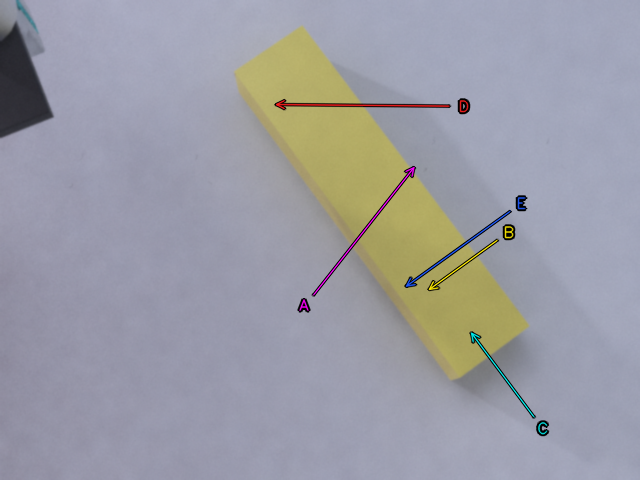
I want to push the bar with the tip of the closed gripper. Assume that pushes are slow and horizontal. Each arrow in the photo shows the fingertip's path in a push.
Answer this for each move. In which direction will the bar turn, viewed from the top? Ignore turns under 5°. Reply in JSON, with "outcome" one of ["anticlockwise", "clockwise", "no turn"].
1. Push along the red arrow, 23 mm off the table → {"outcome": "anticlockwise"}
